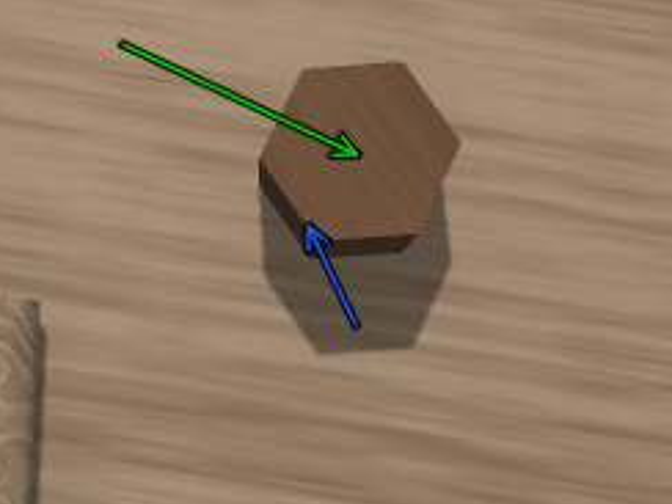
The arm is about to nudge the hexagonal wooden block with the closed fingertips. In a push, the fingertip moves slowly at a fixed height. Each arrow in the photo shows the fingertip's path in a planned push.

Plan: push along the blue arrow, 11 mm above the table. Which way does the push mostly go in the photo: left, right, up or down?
up

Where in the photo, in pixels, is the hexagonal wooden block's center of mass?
(354, 164)

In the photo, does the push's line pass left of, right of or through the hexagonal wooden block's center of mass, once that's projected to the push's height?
Left of it

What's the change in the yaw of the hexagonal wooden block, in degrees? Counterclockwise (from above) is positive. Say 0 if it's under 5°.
-15
